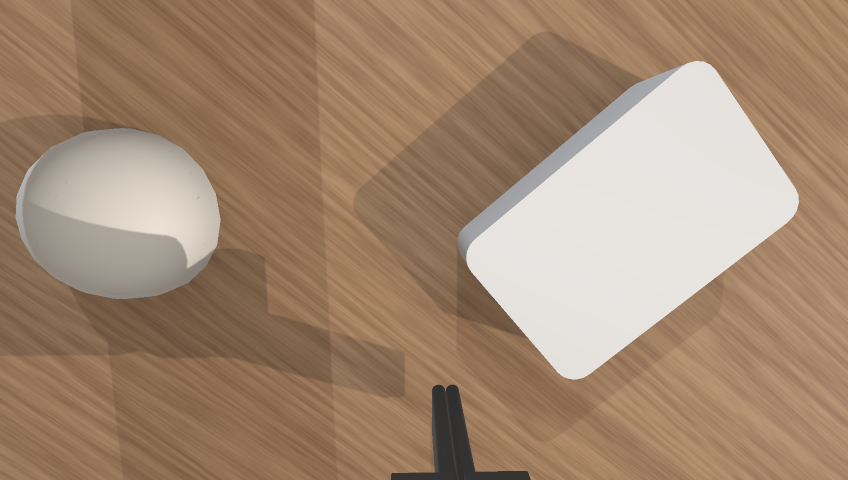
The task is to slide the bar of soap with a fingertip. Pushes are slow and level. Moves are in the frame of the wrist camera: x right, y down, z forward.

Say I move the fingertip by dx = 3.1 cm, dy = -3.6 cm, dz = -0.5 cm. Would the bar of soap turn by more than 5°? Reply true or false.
false
